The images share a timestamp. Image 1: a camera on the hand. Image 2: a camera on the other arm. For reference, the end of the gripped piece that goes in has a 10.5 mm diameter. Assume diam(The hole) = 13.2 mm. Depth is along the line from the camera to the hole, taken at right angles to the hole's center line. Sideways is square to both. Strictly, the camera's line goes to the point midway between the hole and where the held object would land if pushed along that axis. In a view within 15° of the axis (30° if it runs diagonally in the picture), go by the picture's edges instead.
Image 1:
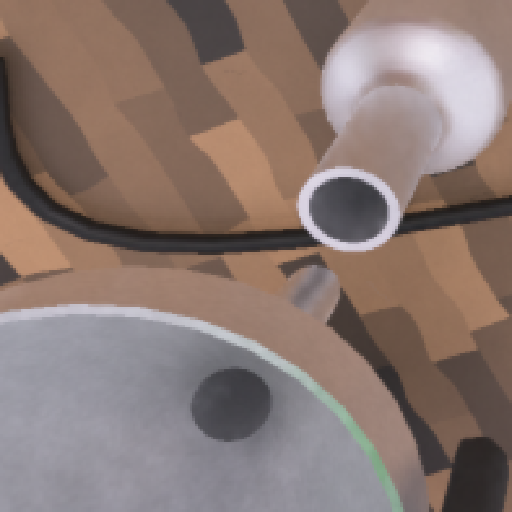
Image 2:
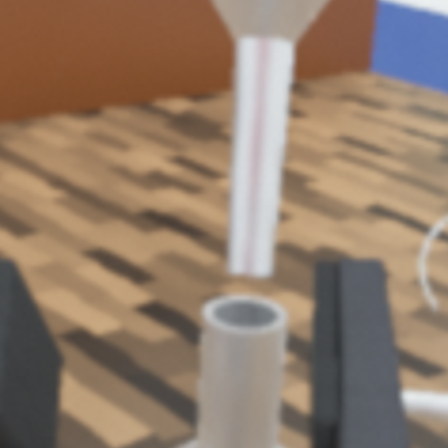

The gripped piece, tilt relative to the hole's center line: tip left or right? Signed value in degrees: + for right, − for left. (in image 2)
0
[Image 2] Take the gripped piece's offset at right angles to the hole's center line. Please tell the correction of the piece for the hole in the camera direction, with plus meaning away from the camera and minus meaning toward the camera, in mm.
+7.8 mm
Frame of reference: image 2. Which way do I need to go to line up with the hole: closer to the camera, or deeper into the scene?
Deeper into the scene.
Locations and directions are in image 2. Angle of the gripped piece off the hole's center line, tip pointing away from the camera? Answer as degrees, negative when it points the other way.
-21
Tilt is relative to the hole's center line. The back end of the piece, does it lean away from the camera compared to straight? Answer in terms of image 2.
Yes
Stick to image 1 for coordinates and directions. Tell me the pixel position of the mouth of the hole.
(349, 210)
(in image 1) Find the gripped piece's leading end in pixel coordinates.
(313, 291)
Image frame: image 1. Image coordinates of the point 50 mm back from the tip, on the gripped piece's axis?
(209, 436)
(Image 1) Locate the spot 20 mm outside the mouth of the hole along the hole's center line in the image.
(306, 285)
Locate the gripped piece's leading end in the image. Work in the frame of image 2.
(248, 273)
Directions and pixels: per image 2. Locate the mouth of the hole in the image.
(245, 313)
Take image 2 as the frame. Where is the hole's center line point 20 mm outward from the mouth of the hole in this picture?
(251, 218)
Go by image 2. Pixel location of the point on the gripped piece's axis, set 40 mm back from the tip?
(263, 54)
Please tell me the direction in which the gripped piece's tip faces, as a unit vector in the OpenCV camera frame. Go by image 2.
[-0.07, 0.99, 0.12]
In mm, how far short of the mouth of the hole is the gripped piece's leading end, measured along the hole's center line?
11.9 mm
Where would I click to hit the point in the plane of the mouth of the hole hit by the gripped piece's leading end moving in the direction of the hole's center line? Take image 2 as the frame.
(245, 331)
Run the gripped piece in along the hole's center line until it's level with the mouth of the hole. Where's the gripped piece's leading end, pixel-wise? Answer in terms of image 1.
(337, 246)
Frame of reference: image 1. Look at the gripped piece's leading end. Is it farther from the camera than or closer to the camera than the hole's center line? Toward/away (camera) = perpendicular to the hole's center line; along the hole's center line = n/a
Farther
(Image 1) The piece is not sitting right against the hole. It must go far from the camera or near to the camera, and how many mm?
Near to the camera, by 7.7 mm.
